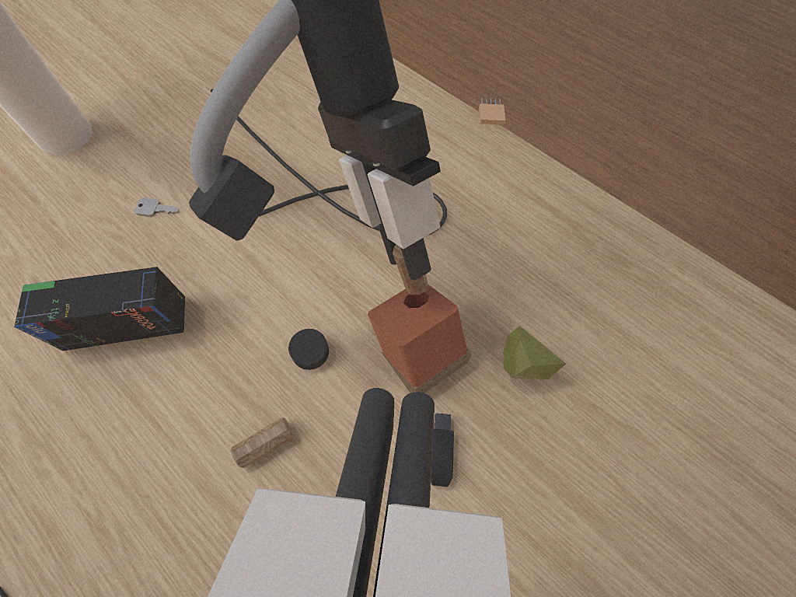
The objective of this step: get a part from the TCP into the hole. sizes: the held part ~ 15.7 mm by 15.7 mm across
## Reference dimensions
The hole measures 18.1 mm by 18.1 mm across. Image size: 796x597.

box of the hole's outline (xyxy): [403, 290, 428, 307]
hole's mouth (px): (416, 298)
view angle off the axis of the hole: 50°
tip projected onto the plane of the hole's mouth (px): (420, 297)
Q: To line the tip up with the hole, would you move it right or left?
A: left
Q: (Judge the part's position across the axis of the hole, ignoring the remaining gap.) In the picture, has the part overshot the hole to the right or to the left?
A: It has overshot to the right.
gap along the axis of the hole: 9.9 mm
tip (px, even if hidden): (417, 287)
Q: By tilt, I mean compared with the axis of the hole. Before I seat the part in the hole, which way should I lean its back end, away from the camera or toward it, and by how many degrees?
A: Away from the camera, by 11 degrees.
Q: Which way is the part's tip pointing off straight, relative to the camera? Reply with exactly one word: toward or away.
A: away
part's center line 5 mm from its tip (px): (415, 282)
